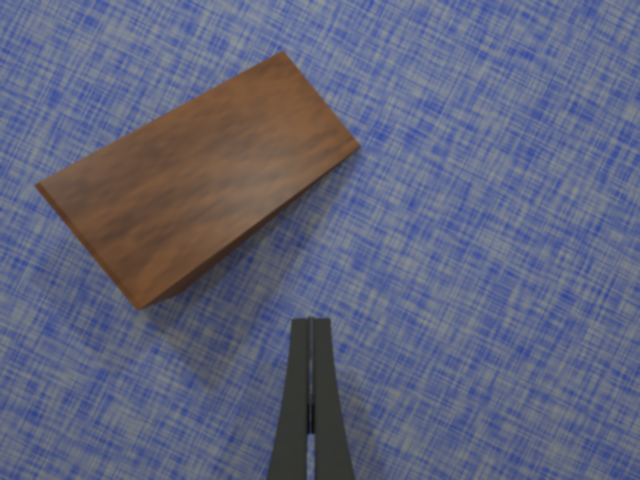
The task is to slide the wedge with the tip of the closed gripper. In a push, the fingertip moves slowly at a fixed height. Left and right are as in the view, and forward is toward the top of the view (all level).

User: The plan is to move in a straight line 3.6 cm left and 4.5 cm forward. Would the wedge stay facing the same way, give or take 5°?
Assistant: Yes

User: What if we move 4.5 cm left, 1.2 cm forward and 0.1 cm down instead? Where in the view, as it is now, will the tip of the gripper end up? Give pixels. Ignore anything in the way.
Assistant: (186, 298)

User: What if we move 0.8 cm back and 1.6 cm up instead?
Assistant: (311, 370)
